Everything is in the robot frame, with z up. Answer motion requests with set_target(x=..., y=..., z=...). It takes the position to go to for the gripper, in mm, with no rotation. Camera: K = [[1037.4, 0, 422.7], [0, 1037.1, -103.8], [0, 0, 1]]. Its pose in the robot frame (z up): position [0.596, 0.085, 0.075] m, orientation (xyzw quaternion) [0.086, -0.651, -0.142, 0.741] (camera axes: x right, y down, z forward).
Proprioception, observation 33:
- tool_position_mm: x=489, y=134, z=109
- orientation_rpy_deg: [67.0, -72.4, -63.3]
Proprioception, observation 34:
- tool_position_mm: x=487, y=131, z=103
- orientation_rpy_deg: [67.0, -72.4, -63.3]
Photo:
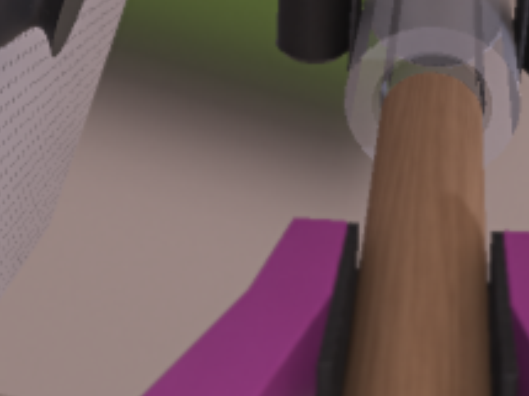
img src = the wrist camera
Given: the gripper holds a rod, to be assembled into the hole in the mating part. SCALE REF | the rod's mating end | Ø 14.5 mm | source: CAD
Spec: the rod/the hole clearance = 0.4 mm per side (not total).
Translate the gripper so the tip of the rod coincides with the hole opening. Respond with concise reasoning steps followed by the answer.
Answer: Now at x=487, y=131, z=103
Move by x=-3, y=-1, z=0
x: 487 - 3 = 484
y: 131 - 1 = 130
z: 103 + 0 = 103
So: set_target(x=484, y=130, z=103)
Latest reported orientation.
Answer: [67.0, -72.4, -63.3]
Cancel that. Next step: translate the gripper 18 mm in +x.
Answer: set_target(x=505, y=131, z=103)
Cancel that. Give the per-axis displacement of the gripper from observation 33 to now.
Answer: x=-2, y=-3, z=-6
